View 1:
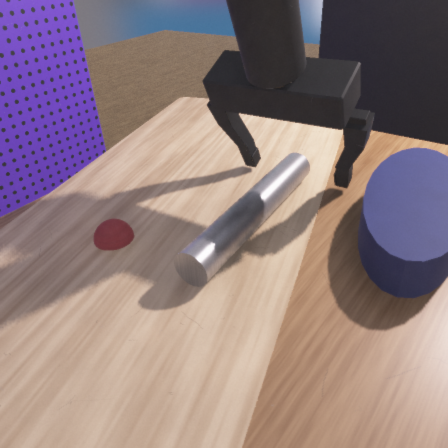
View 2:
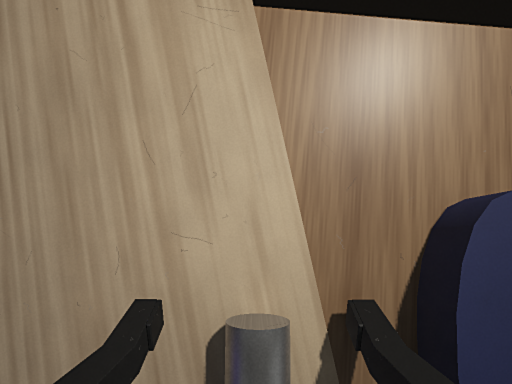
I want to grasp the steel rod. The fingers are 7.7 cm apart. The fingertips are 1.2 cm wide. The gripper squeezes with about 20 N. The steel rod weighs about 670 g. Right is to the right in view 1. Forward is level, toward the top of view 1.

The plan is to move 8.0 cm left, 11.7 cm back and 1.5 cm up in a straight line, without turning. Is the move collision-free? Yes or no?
Yes
